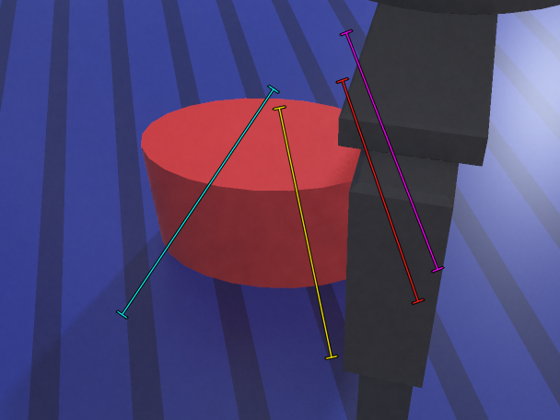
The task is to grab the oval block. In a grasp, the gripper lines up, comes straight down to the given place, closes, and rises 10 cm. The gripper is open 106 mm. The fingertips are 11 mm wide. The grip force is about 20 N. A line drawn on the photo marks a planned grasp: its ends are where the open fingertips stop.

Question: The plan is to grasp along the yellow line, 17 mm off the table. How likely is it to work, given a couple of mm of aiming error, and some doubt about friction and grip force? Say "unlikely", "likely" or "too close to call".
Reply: likely
